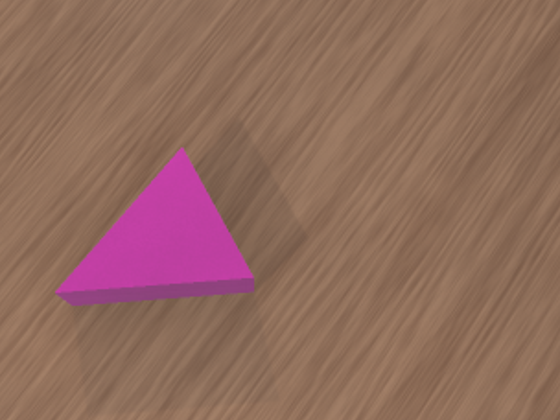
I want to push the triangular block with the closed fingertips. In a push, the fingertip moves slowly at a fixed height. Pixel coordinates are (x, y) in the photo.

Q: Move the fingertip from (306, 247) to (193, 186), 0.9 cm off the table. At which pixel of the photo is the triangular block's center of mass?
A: (168, 246)

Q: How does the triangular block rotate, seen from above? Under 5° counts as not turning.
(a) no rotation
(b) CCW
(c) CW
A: b
